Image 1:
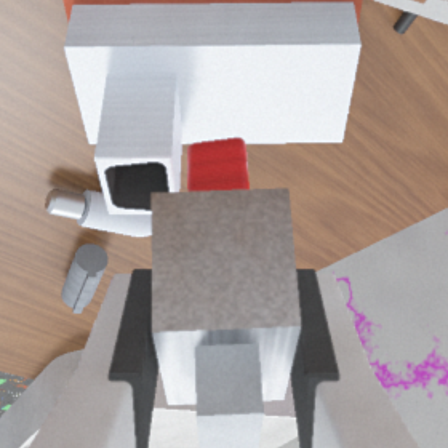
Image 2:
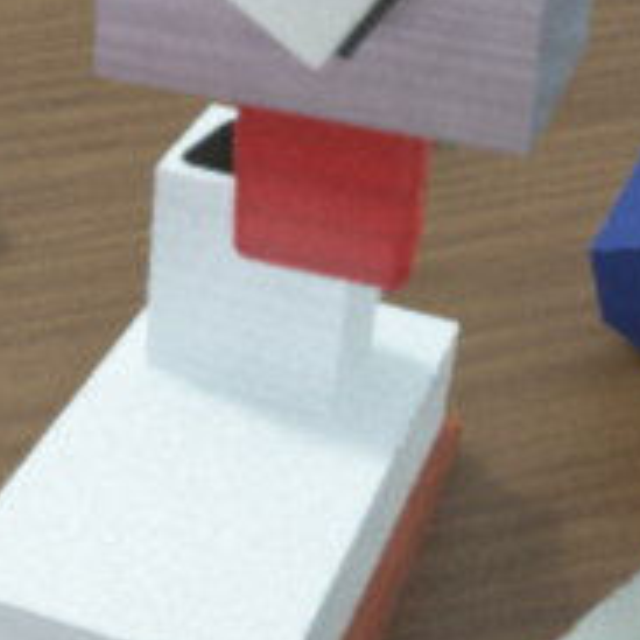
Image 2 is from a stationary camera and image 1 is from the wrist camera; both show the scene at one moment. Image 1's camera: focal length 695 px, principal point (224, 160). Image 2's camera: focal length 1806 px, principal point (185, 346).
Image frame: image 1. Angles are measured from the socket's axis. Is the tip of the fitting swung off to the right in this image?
No.
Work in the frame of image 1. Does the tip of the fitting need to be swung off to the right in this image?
Yes.
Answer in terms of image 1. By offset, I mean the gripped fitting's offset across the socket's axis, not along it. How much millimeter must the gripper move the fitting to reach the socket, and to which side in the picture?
19.2 mm to the left
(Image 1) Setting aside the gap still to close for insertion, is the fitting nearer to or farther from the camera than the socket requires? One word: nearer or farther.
nearer
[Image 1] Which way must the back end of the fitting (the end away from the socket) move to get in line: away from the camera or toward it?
Toward it
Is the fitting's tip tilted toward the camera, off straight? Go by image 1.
Yes.
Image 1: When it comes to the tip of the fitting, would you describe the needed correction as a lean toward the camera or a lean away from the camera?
Away
